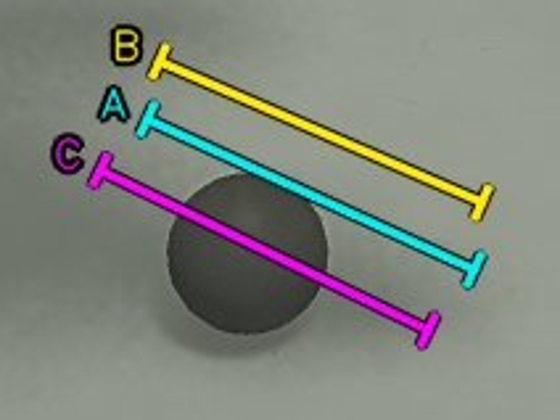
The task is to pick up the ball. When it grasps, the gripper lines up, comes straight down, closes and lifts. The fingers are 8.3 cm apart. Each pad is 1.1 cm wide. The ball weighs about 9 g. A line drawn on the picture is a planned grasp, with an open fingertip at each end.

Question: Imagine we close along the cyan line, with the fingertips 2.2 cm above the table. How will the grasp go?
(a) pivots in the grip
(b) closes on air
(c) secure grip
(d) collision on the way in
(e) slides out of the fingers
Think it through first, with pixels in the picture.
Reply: Open fingertips: (147, 119) and (474, 269)
Way in: clear.
The fingers overlap it by 0.6 cm from their tips.
They meet a corner or a slope.
That's too steep for friction to hold.
Answer: e
